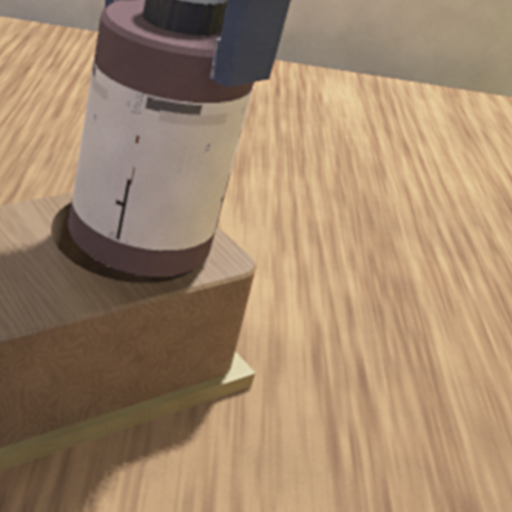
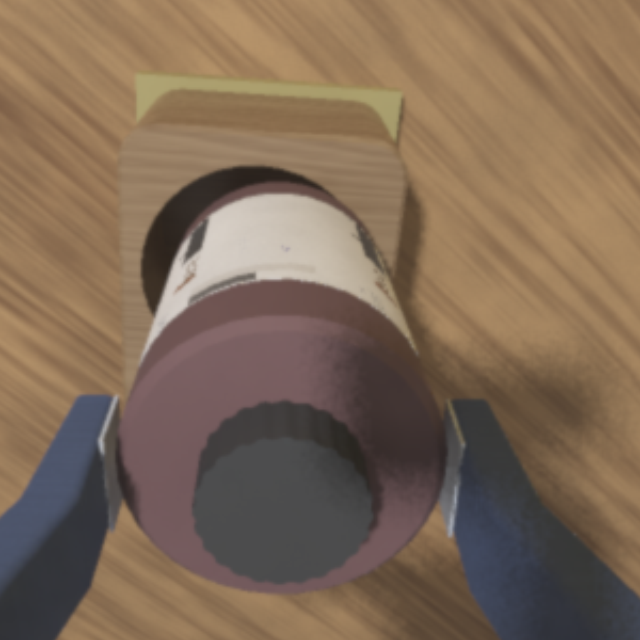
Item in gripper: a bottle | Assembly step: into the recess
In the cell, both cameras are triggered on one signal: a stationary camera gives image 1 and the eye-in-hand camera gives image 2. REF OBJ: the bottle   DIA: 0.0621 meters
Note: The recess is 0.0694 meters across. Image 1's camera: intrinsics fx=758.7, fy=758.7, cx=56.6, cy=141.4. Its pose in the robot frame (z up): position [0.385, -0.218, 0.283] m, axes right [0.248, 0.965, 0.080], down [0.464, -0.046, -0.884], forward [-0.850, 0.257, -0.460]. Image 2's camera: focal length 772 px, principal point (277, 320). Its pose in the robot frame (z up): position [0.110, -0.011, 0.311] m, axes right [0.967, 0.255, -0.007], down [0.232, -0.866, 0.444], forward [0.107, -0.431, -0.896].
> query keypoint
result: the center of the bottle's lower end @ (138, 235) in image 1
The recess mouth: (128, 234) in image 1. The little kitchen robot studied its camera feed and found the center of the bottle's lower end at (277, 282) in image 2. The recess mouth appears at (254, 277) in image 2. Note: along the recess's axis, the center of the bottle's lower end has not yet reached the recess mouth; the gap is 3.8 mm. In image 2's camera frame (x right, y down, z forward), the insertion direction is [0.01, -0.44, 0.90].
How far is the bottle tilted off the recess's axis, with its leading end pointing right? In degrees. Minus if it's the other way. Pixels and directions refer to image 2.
-1

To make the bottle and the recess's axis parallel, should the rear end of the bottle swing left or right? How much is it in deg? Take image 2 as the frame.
Left, 1°

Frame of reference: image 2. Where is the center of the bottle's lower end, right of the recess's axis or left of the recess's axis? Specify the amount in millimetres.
Right, 7.2 mm

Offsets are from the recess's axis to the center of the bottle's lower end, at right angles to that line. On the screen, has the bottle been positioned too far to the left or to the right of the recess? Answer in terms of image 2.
It has been positioned too far to the right.

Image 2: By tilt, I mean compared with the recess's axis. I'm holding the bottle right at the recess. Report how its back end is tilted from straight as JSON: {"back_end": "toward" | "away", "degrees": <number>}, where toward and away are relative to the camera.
{"back_end": "toward", "degrees": 2}
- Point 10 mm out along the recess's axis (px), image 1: (131, 215)
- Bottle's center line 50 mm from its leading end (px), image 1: (159, 133)
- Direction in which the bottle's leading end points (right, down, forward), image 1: [-0.12, 0.88, 0.45]
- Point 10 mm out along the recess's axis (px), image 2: (253, 290)
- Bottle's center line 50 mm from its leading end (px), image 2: (279, 357)
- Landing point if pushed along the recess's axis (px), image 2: (278, 277)
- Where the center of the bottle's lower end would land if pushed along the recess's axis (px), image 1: (137, 242)

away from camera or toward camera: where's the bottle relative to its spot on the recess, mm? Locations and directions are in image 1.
toward camera, 5.6 mm

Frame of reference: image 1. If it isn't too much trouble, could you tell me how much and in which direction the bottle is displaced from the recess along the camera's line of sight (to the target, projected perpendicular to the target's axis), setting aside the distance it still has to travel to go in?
5.6 mm toward the camera
